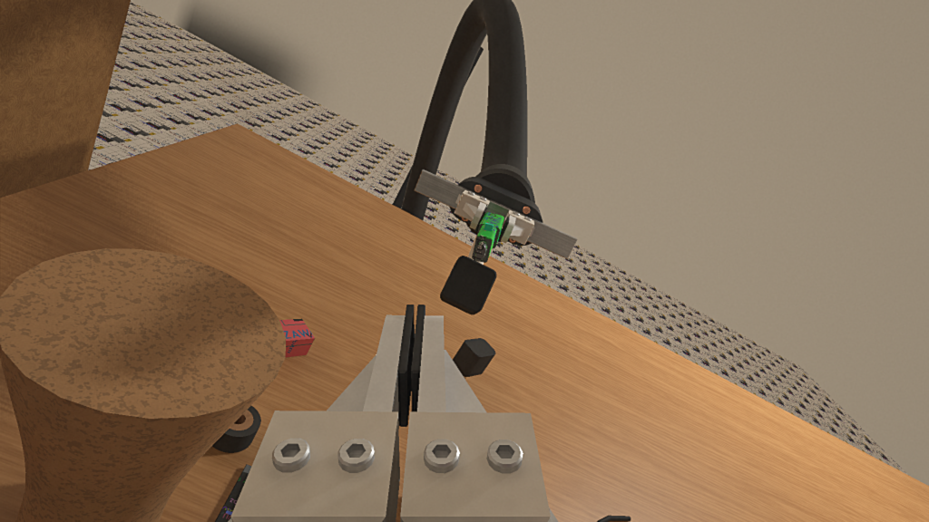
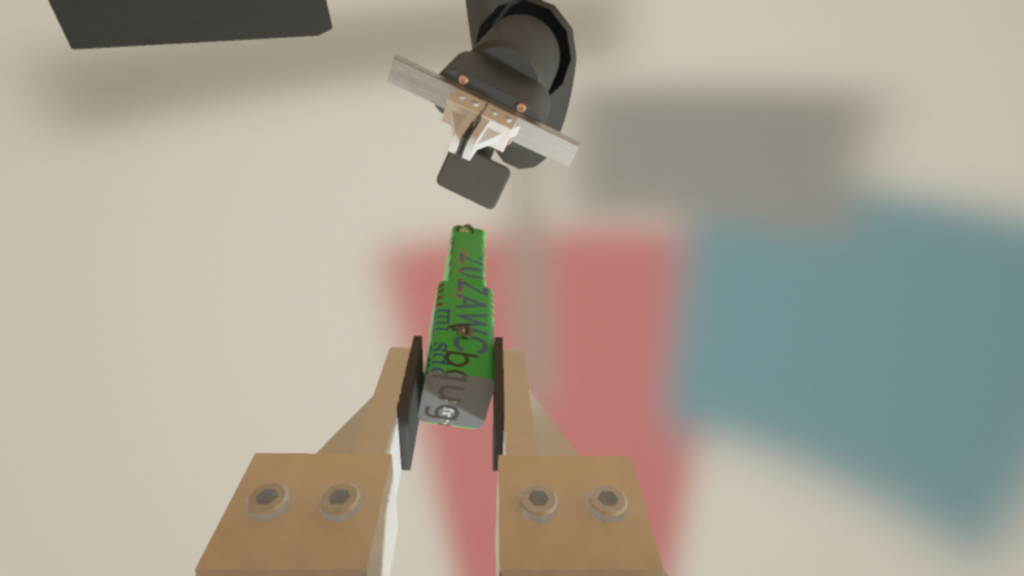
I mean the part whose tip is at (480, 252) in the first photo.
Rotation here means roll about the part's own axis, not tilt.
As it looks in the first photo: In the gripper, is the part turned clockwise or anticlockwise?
anticlockwise
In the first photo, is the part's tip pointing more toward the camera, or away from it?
toward
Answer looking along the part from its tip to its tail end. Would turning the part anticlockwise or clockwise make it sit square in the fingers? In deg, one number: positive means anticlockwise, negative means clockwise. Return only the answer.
-11
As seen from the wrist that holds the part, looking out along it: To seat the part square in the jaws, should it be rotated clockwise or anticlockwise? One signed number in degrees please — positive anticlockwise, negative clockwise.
11
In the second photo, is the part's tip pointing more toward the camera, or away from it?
away
